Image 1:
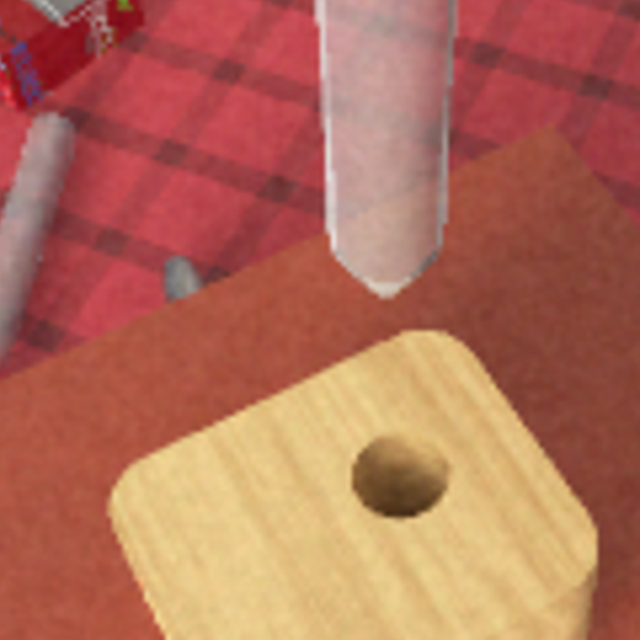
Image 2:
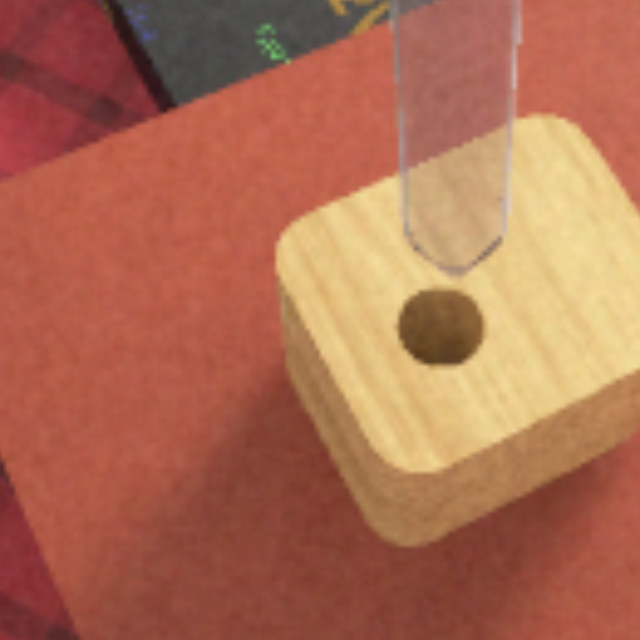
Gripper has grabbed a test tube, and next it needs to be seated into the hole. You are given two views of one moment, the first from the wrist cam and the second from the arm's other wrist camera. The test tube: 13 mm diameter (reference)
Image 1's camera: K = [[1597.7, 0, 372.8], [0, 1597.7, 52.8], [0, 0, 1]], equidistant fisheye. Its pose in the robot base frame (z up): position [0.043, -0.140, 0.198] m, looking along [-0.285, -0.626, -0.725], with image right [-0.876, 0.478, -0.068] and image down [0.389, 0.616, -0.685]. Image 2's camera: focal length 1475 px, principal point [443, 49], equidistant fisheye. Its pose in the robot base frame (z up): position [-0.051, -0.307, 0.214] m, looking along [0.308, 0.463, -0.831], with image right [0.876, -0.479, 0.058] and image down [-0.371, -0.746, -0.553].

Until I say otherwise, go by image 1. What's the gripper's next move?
Swing the test tube's back end 3° left and 5° to the far side, pivoting on its bottom. Shift the test tube 1 mm left and 7 mm to the near side. Then guide it straight in.
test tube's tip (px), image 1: [386, 284]
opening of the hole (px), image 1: [400, 474]
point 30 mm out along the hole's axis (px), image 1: [387, 358]
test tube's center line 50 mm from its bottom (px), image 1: [386, 18]
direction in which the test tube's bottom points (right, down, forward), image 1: [0.01, 0.62, 0.78]
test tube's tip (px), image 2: [454, 267]
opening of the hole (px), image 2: [441, 326]
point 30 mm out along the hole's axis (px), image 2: [453, 241]
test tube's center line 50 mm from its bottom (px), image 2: [455, 22]
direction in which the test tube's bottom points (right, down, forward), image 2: [0.01, 0.62, 0.78]
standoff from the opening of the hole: 36 mm
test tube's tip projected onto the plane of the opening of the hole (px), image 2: [439, 367]
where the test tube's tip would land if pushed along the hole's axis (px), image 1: [402, 432]
